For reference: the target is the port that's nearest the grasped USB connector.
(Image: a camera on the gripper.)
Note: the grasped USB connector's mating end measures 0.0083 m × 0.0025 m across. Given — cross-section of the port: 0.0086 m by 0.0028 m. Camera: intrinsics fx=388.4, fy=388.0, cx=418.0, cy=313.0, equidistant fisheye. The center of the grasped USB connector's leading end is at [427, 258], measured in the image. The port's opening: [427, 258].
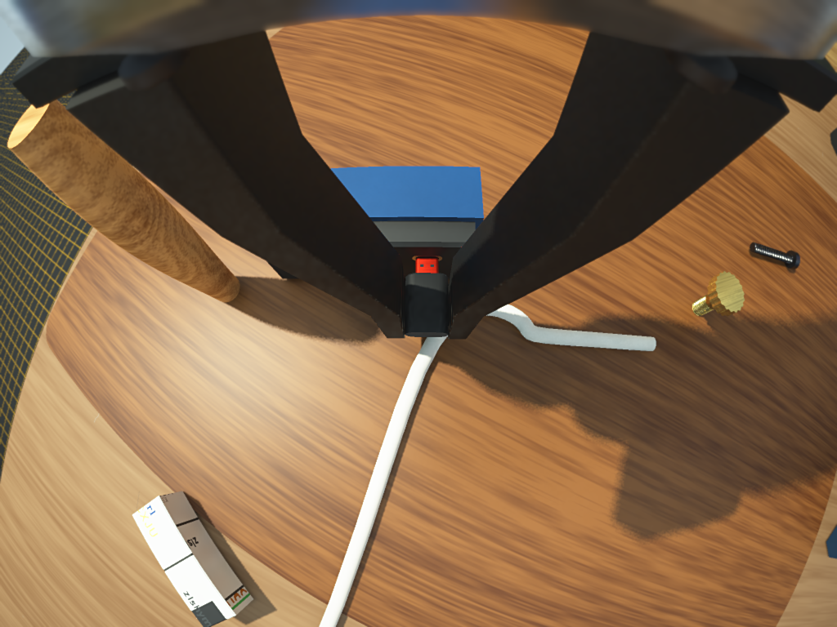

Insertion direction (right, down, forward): [0.01, -0.96, 0.28]
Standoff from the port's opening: 0.2 mm
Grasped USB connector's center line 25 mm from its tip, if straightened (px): [426, 325]
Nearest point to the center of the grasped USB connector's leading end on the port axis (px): [427, 258]
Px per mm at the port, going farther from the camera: 1.1
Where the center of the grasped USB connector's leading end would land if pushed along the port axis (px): [427, 258]
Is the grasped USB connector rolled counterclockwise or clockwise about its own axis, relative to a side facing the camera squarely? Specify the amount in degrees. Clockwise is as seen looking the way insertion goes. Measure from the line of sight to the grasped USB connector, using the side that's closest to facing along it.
0°
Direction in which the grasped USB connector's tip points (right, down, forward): [0.01, -0.96, 0.28]
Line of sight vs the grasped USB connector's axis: 66°
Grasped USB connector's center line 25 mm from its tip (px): [426, 325]
